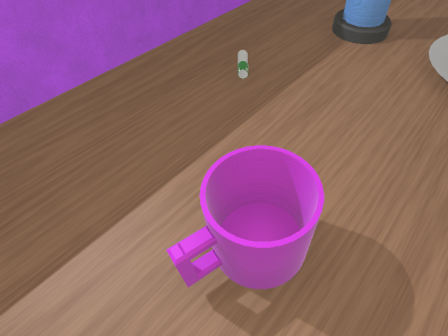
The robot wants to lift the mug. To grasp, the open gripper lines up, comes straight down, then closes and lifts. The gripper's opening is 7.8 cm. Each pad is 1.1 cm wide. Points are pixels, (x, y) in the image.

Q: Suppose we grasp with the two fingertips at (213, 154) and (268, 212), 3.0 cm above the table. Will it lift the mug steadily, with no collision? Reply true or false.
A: true
